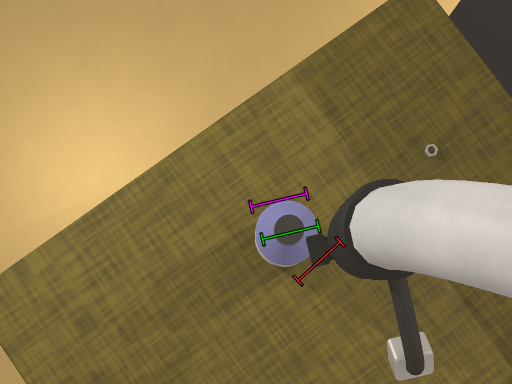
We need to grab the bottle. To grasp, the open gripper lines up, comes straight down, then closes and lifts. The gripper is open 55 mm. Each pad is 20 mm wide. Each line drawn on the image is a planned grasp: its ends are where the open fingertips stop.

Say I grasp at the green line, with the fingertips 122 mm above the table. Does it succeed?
Yes.

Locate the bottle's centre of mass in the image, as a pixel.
(285, 235)
